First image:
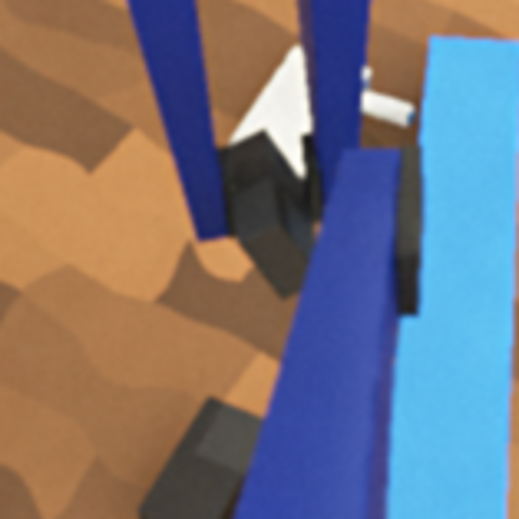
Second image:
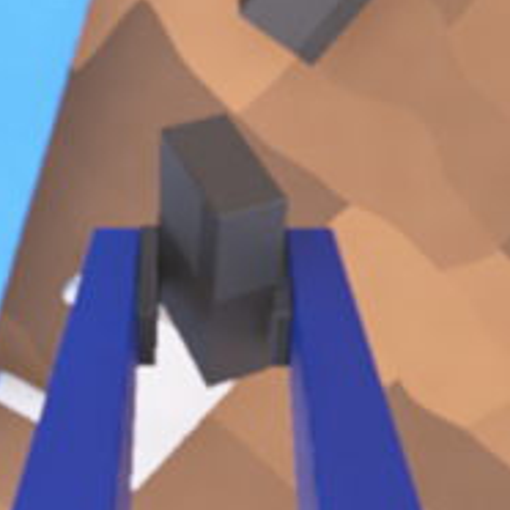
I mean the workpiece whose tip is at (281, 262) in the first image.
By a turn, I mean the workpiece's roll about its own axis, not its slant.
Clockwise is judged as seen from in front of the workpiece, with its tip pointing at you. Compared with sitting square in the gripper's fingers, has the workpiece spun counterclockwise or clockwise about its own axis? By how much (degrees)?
24 deg counterclockwise
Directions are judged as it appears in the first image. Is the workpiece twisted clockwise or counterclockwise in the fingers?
Counterclockwise
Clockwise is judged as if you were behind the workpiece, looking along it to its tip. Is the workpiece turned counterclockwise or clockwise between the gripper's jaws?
Clockwise
